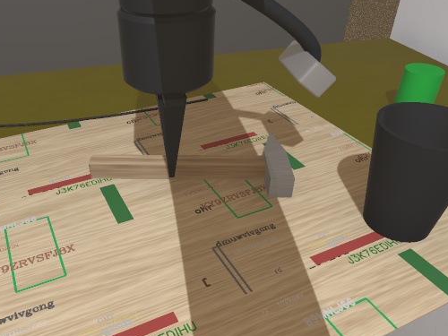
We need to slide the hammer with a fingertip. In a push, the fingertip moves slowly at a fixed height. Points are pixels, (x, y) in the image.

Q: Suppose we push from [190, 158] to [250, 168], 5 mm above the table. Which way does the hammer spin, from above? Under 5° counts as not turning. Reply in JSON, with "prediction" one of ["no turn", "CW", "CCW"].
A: {"prediction": "CCW"}
